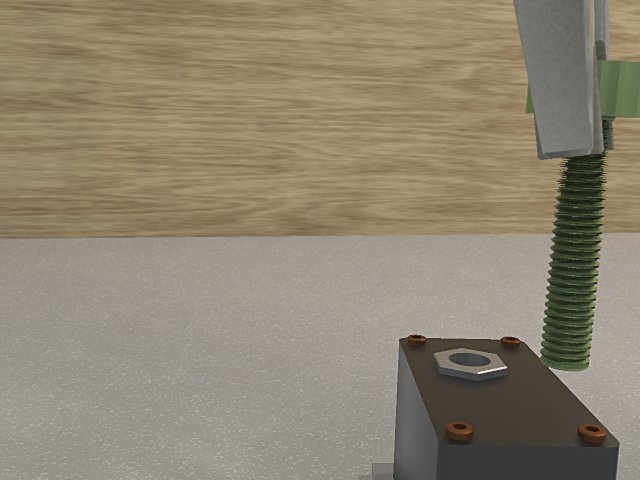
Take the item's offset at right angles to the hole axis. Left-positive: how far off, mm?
-25 mm
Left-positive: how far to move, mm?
25 mm
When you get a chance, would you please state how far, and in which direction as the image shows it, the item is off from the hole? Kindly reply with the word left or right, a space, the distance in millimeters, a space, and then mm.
right 25 mm
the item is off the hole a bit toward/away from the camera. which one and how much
toward, 30 mm
